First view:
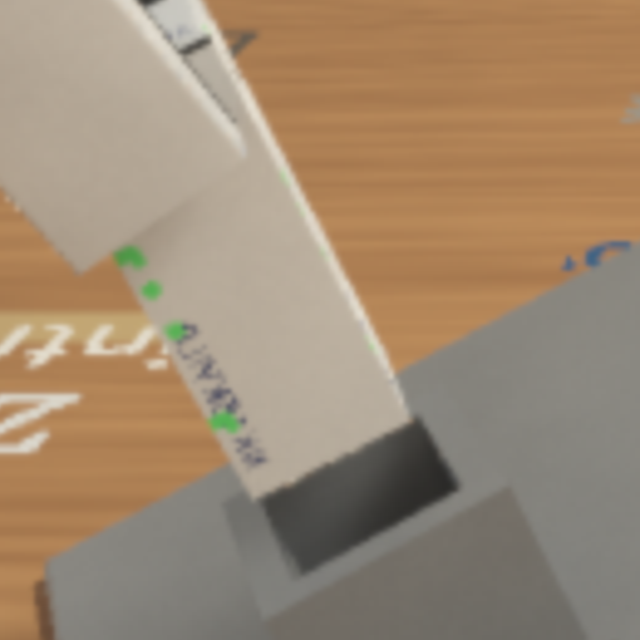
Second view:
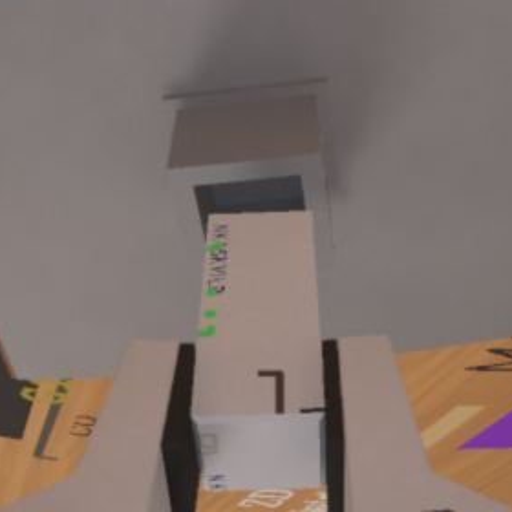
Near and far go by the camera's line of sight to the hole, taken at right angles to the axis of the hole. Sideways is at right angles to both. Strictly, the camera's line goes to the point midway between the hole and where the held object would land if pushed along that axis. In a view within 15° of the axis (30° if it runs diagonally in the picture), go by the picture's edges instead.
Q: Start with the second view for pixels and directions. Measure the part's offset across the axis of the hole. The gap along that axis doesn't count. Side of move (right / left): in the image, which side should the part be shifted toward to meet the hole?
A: Left

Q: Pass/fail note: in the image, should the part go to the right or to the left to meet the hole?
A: To the left

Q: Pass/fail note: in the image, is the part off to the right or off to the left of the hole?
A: Off to the right

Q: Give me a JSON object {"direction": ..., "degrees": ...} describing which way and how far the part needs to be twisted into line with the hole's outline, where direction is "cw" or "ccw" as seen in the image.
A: {"direction": "ccw", "degrees": 5}
